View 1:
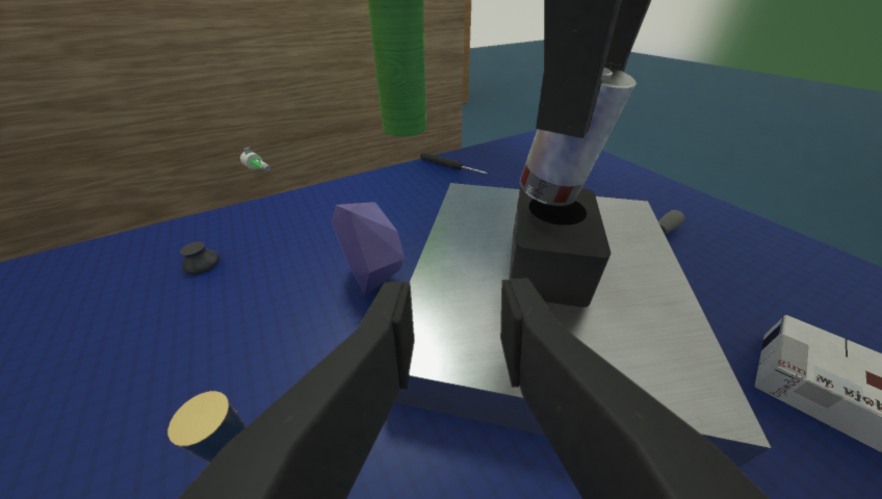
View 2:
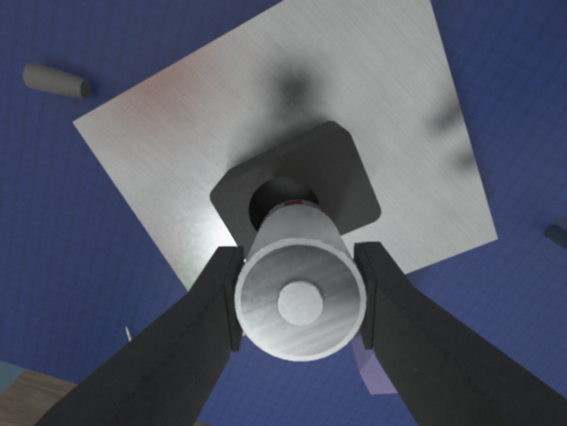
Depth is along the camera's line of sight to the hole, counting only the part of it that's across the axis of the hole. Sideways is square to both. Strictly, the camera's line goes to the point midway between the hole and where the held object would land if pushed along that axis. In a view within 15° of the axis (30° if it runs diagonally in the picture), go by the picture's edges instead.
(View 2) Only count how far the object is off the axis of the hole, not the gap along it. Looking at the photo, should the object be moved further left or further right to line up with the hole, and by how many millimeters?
Further left, 6.4 mm

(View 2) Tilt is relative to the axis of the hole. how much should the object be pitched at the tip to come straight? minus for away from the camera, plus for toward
+10°

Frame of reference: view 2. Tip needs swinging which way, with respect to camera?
Toward the camera.

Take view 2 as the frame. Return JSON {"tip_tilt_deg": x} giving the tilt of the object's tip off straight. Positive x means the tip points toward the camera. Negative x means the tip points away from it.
{"tip_tilt_deg": -10}

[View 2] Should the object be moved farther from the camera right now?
No

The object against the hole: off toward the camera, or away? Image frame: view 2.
away

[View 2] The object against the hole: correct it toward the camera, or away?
toward the camera
